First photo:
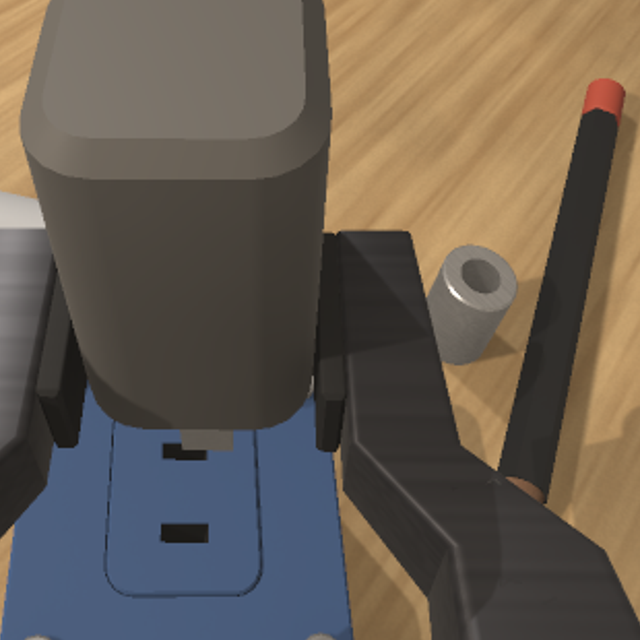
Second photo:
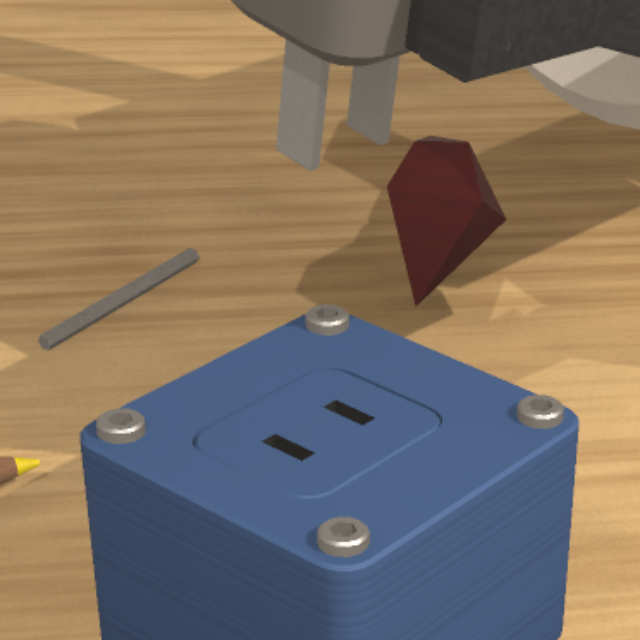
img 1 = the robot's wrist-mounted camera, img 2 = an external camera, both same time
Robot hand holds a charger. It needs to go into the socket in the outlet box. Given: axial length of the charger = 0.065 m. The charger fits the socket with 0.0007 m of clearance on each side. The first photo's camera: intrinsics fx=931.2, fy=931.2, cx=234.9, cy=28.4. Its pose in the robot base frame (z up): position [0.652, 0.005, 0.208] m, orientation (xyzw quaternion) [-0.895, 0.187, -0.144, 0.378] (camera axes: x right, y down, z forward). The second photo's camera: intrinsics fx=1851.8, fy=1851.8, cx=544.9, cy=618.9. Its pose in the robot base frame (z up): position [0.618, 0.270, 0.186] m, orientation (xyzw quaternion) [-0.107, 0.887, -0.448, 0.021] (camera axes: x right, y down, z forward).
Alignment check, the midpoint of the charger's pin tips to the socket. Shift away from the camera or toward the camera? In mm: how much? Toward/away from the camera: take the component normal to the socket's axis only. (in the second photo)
toward, 3 mm
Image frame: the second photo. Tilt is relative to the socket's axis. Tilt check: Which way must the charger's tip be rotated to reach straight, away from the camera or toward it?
The tip must be rotated 5.0° toward the camera.
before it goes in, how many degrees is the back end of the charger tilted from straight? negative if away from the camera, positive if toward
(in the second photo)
+5.0°
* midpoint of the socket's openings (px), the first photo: [184, 490]
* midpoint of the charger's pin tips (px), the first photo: [210, 396]
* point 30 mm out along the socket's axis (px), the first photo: [201, 406]
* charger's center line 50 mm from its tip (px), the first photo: [189, 154]
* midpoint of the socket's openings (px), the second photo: [319, 429]
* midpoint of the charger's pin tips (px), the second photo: [332, 148]
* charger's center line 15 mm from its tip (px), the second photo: [344, 38]
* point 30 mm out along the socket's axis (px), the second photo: [315, 233]
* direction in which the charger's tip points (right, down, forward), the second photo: [-0.17, 0.74, 0.65]
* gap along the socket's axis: 41 mm
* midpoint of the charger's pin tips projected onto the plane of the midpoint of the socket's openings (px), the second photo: [335, 419]
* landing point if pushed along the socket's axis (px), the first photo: [185, 514]
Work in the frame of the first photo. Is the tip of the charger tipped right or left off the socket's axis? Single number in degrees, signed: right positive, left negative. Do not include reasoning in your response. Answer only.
7.7
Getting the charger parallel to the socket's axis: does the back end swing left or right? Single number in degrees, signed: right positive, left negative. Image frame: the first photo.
7.7
